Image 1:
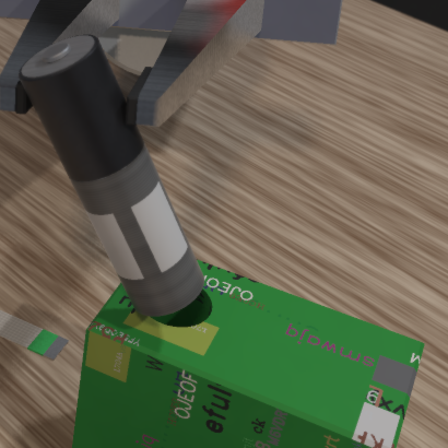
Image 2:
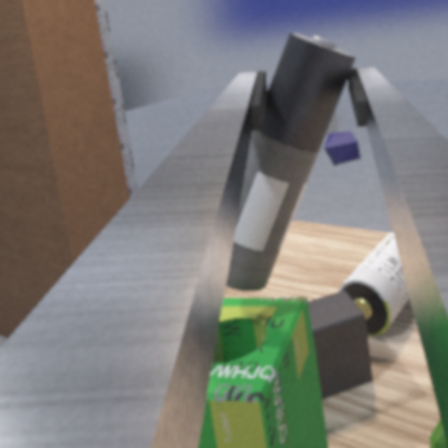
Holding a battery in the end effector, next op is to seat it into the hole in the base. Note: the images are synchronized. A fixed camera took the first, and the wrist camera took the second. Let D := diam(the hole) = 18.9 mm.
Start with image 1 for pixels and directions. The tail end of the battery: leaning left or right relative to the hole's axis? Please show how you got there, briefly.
Lower end at (168, 291)
50 mm back along its center line: (86, 116)
If it were straight, that would be at (201, 109)
The difference has a component of 113.8 px left
At about 4.75 px/mm, that's 113.8 / 4.75 = 24.0 mm
Its tail end leans asin(24.0 / 50) = 29° that way, so its lower end points right
Answer: left
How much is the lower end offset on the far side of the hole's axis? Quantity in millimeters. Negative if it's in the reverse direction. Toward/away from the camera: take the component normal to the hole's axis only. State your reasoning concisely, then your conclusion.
Image 1: lower end at (168, 291), hole at (175, 301)
Image 2: lower end at (235, 272), hole at (229, 338)
Let g be the gap along the axis, d the offset away from image 1's camera, and s the offset to the right in image 1
s ≈ -2.1 mm
In image 1 it looks 2.0 mm out along the axis: 0.76 g + 0.65 d = 2.0
In image 2 it looks 15.3 mm out along the axis: 0.86 g - 0.5 d + 0.1 s = 15.3
Solving: g = 11.8 mm, d = -10.7 mm
Answer: -10.7
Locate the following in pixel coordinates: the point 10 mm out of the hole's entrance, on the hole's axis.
(181, 271)
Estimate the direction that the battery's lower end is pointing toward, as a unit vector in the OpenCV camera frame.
[0.40, 0.80, 0.45]
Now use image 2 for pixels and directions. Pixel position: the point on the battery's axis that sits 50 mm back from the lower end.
(302, 98)
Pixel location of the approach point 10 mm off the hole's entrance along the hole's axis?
(223, 301)
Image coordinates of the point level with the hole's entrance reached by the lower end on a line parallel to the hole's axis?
(241, 314)
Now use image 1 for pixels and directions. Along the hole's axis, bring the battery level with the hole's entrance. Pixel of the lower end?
(161, 327)
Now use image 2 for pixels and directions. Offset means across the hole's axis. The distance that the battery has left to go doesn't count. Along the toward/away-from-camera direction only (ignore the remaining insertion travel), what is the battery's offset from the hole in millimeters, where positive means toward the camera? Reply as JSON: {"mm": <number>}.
{"mm": -10.0}
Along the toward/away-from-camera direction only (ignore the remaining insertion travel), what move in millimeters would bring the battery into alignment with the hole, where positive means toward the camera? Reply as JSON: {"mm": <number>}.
{"mm": 10.0}
